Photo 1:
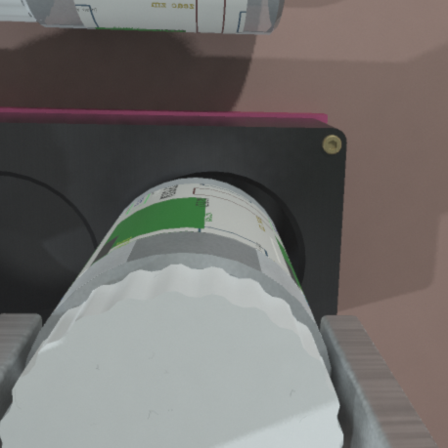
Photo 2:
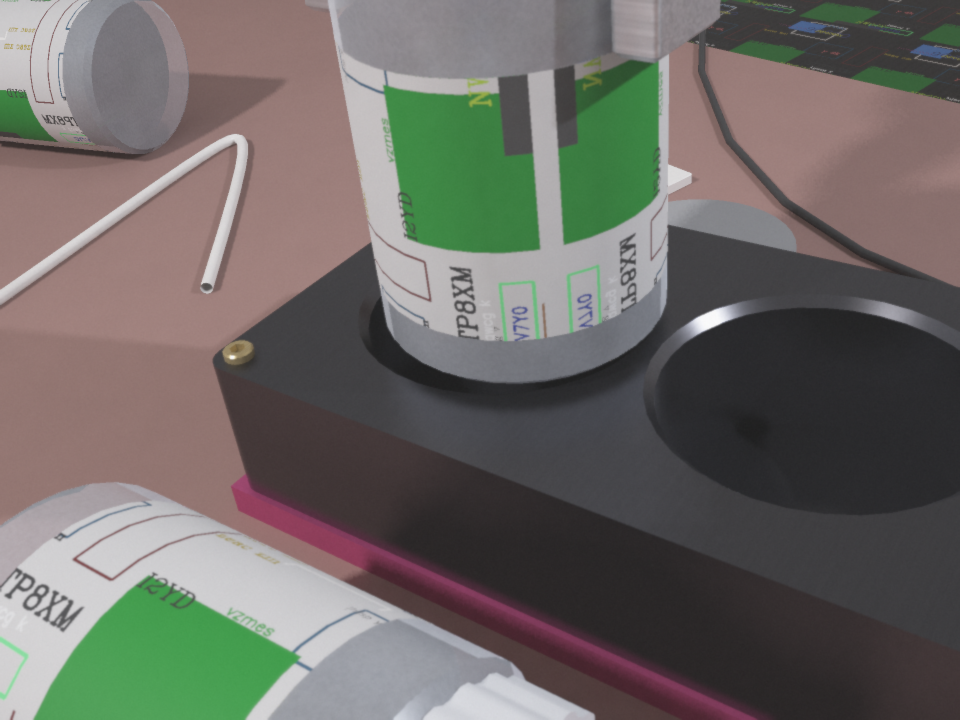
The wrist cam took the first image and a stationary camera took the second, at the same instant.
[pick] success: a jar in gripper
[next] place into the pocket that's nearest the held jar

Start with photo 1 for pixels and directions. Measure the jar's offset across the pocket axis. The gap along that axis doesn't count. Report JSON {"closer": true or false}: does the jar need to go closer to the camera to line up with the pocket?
{"closer": false}
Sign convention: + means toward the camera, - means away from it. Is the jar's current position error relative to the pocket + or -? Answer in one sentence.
The error is +.
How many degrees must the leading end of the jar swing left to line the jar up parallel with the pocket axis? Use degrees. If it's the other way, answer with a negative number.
+1
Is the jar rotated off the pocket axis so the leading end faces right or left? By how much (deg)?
Right, 1°
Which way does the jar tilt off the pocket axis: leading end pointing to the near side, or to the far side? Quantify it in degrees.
Far side, 2°
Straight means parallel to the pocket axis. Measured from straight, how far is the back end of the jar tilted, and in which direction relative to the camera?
2°, toward the camera
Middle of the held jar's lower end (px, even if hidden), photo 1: [195, 262]
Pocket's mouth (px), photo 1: [211, 264]
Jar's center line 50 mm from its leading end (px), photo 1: [188, 335]
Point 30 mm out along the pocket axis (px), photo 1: [214, 304]
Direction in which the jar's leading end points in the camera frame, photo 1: [-0.11, -0.14, 0.98]
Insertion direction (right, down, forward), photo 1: [-0.14, -0.17, 0.98]
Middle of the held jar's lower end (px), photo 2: [525, 301]
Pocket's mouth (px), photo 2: [509, 301]
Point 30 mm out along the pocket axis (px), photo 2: [496, 173]
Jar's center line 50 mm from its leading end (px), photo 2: [505, 74]
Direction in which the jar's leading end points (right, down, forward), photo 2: [0.10, 0.79, 0.60]
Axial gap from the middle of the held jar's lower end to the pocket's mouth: 2.6 mm
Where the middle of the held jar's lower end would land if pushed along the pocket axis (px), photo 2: [525, 312]
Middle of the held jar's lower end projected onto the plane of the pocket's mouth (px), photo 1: [195, 259]
